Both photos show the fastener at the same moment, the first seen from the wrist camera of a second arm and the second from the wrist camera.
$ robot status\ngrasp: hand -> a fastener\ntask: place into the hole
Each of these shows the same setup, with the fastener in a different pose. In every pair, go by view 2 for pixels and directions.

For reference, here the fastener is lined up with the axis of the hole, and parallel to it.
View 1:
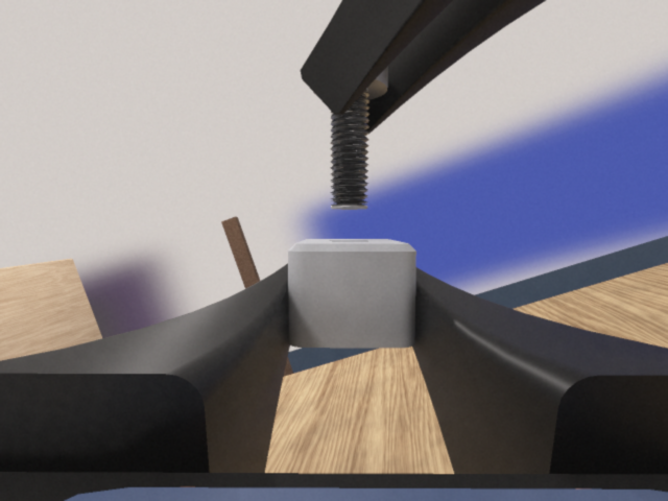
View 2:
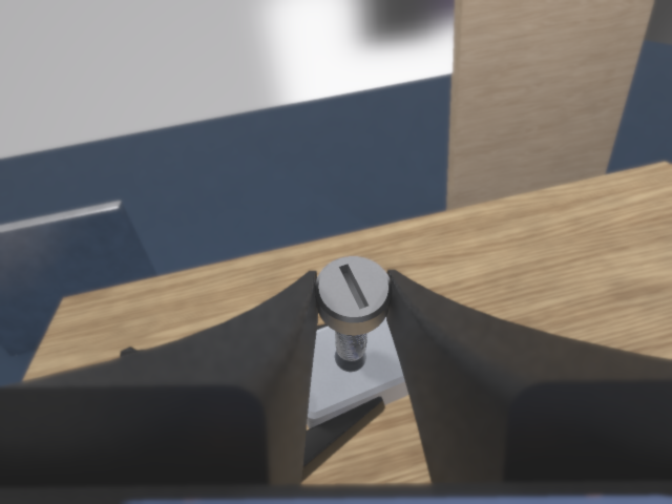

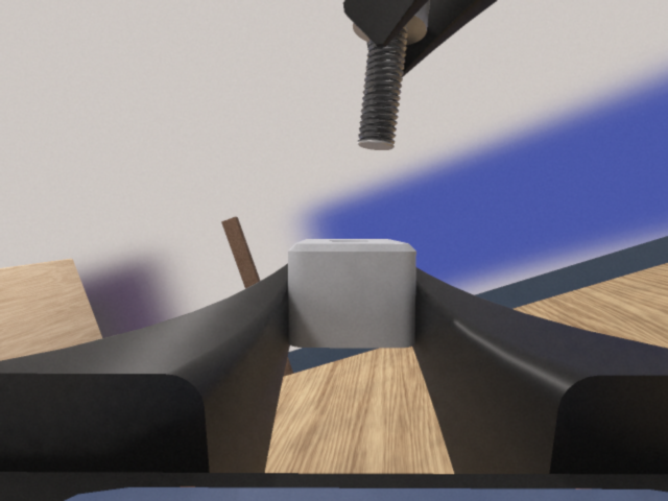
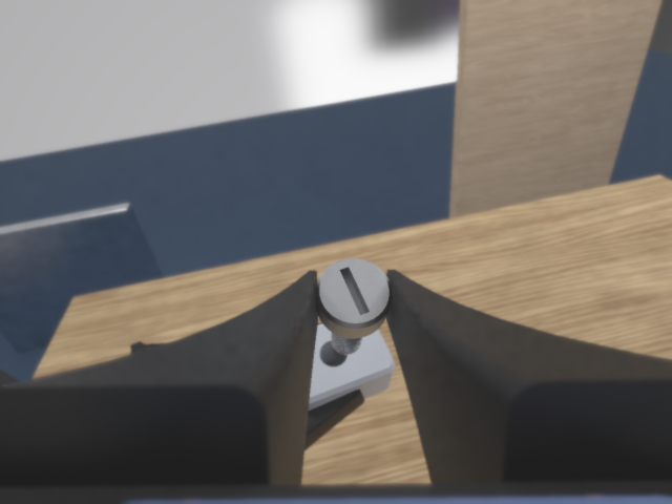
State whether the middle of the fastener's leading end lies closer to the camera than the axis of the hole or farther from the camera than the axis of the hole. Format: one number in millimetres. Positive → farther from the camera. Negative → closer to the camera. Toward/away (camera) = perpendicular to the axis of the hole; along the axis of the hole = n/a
-6.9
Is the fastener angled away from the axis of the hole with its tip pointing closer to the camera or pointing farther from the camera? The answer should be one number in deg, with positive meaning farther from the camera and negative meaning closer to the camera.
6
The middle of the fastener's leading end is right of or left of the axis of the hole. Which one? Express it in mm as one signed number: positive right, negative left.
5.3
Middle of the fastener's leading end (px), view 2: (346, 340)
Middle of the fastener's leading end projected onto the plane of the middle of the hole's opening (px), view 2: (345, 367)
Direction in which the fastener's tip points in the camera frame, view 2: [-0.03, 0.51, 0.86]

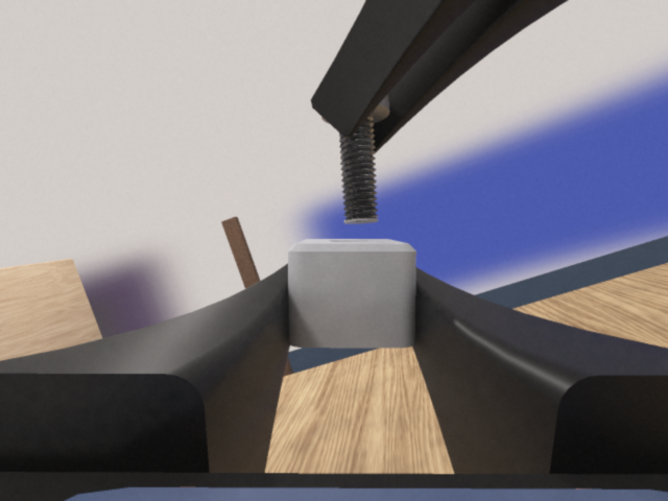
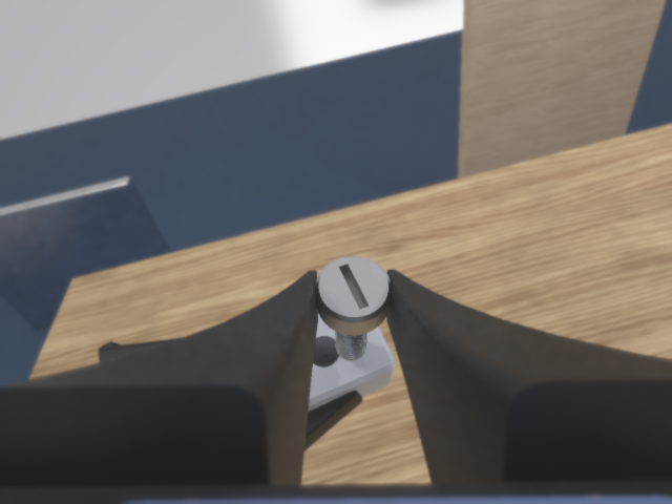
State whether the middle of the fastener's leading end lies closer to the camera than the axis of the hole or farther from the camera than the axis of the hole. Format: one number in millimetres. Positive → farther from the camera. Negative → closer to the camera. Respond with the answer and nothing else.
-2.1
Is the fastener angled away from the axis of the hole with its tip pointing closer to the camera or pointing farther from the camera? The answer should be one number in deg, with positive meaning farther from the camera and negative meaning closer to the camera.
-4
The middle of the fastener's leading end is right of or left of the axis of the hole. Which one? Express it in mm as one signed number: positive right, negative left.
10.6
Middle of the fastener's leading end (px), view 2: (350, 346)
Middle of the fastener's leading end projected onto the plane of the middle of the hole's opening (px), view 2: (351, 351)
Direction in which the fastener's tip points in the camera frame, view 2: [0.01, 0.58, 0.81]

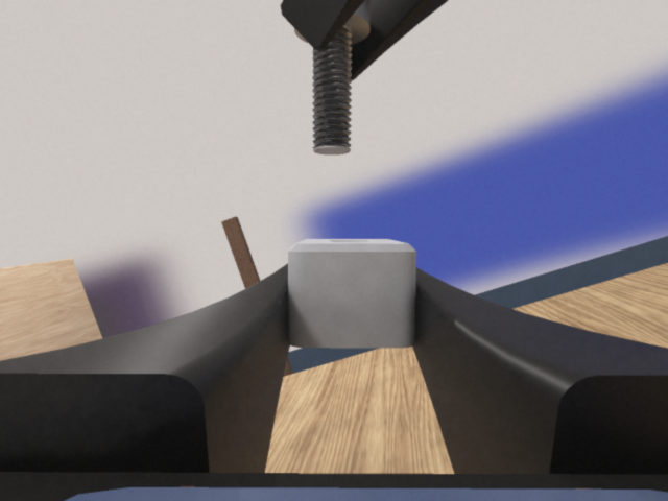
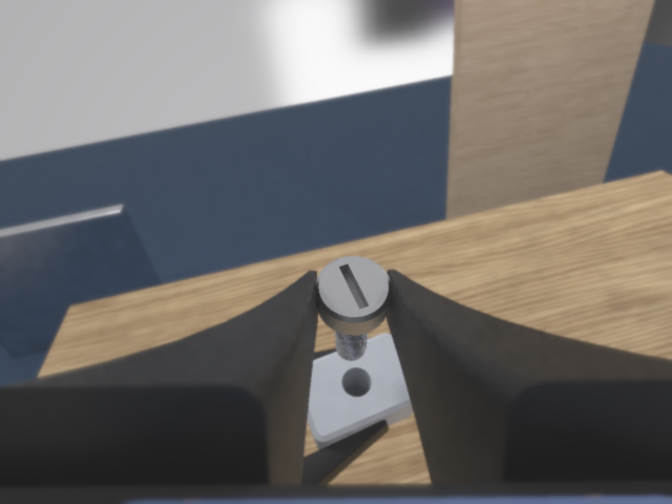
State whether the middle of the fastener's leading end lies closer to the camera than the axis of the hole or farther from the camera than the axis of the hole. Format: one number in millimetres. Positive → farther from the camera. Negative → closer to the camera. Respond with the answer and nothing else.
4.4
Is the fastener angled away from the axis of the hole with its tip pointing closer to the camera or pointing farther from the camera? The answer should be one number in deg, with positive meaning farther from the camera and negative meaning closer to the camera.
0
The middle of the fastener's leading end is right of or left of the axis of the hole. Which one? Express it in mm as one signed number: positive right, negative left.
-3.2
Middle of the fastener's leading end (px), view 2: (350, 346)
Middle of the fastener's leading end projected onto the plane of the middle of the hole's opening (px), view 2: (349, 371)
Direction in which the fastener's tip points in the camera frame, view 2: [0.01, 0.58, 0.81]

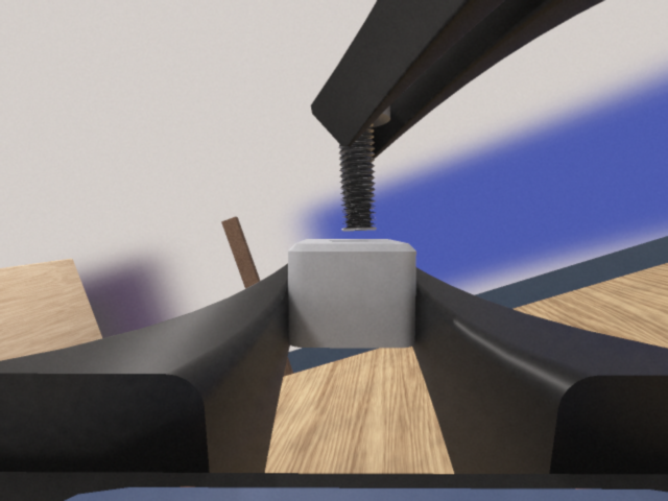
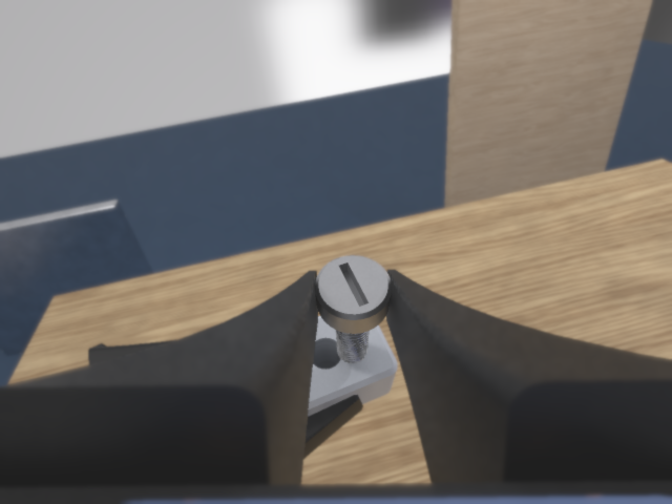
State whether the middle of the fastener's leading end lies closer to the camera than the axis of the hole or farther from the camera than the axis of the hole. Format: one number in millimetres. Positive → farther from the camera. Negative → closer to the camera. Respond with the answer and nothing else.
0.0
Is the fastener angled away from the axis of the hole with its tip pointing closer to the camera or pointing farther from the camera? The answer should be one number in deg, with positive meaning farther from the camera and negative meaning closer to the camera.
-2
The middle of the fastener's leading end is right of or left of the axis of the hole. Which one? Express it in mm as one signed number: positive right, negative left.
10.2
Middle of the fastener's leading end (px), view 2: (352, 349)
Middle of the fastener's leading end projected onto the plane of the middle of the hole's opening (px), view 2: (352, 352)
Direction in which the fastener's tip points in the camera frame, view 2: [0.02, 0.61, 0.79]

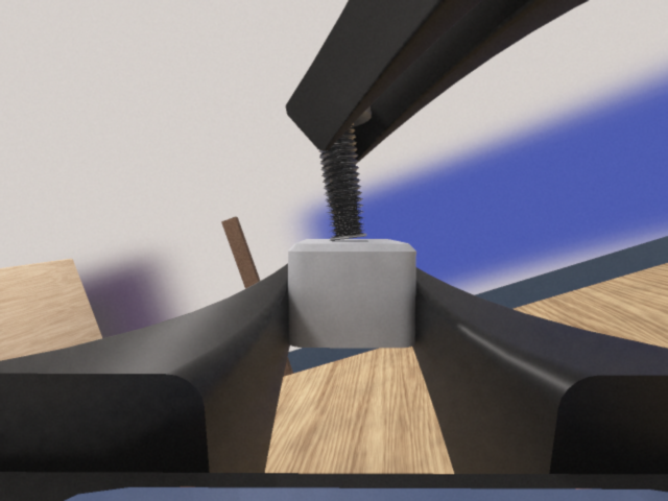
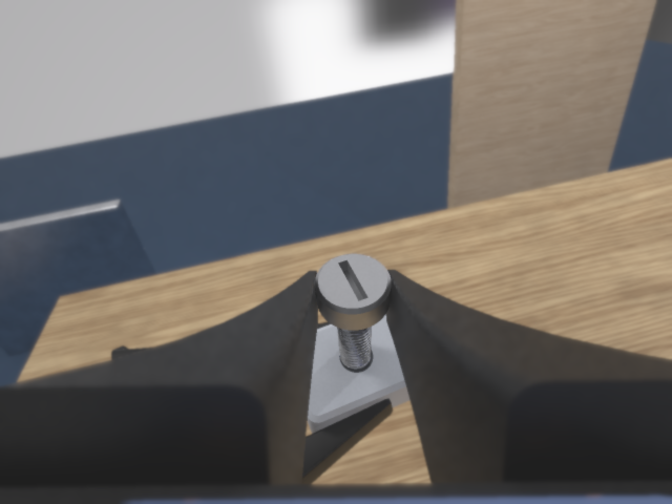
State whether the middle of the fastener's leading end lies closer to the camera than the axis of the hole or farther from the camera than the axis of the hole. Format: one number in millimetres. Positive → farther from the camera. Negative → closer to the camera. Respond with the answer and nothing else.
0.0
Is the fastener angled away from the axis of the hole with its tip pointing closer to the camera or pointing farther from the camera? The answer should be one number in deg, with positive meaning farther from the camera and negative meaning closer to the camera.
-7
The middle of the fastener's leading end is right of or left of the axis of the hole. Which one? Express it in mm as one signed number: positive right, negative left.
-0.3
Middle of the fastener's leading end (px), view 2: (355, 355)
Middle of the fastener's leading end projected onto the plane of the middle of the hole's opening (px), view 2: (355, 355)
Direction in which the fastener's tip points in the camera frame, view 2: [0.05, 0.67, 0.74]
